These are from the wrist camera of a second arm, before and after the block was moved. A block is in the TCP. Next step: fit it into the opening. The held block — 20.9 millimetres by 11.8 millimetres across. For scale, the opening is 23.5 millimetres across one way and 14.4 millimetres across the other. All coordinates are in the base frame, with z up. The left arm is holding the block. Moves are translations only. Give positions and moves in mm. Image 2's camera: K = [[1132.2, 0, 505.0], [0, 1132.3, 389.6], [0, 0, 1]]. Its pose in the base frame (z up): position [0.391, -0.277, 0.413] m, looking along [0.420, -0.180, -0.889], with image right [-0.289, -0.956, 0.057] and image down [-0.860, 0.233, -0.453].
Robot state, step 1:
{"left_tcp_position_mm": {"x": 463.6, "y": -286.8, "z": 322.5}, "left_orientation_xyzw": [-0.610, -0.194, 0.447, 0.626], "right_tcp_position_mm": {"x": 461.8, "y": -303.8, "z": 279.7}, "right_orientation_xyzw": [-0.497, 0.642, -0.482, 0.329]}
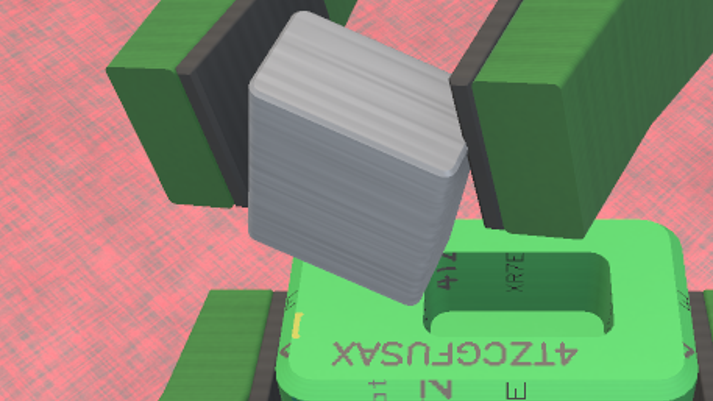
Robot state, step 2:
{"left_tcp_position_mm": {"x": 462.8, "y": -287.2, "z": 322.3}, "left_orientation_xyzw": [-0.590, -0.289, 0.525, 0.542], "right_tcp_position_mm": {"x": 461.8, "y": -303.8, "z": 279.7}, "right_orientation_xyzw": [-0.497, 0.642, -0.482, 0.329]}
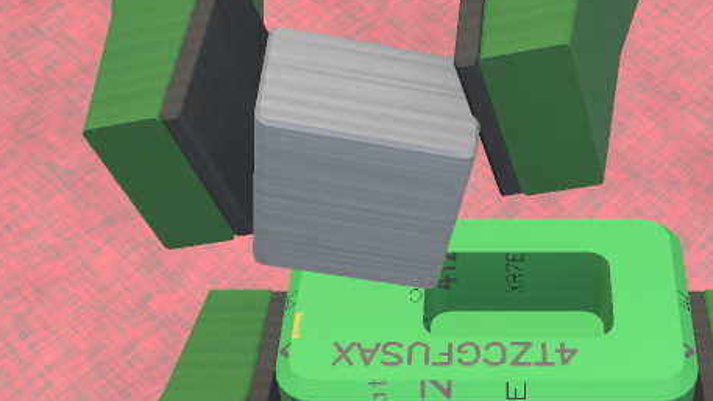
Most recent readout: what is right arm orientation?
[-0.497, 0.642, -0.482, 0.329]
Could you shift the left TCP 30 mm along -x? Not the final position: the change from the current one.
{"x": -30.0, "y": 0.0, "z": 0.0}
